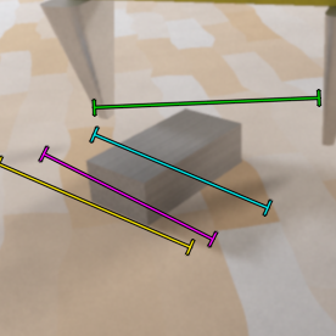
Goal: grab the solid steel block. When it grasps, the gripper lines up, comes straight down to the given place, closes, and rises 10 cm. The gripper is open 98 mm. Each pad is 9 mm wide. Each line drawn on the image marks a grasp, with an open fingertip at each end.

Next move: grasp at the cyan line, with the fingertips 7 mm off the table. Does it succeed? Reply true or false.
true
